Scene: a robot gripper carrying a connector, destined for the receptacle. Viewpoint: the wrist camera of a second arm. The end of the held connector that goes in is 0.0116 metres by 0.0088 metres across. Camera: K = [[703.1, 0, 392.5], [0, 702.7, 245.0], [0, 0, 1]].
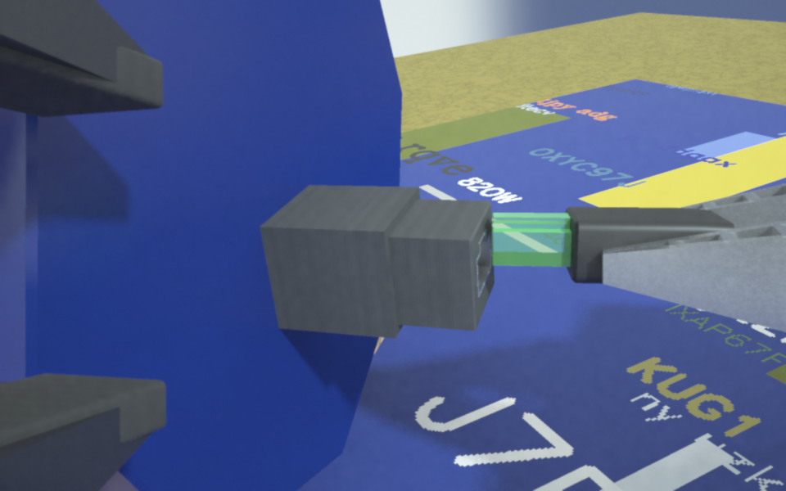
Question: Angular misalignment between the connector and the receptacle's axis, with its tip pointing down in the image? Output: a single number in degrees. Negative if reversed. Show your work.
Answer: Tip at (491, 242)
20 mm back along its center line: (595, 243)
If it were straight, that would be at (596, 246)
The difference has a component of 3.1 px up in the image
At about 5.19 px/mm, that's 3.1 / 5.19 = 0.6 mm
Its rear end leans asin(0.6 / 20) = 2° that way, so its tip points down in the image
=> +2

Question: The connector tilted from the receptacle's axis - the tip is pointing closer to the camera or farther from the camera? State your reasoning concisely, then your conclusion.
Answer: If it were straight, the connector would be seen about 79° from end-on
It's seen about 91° from end-on
Its rear end leans 91 - 79 = 12° farther from the camera, so its tip points closer to the camera
=> closer

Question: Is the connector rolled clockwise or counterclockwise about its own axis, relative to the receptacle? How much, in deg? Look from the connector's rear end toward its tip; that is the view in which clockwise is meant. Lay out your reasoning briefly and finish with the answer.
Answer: Across its tip, its midline runs from (491, 263) to (492, 220)
Matched to the receptacle, that would run from (491, 261) to (492, 221)
So it's rolled about 12° clockwise
=> 12 degrees clockwise

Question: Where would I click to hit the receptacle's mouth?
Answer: (484, 263)

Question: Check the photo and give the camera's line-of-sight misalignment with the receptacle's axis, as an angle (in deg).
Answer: 79

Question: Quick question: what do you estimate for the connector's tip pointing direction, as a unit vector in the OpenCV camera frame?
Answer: [-0.99, -0.02, 0.13]

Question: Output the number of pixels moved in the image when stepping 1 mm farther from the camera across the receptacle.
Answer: 1.0

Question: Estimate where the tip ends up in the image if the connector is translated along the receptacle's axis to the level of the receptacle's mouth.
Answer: (484, 241)
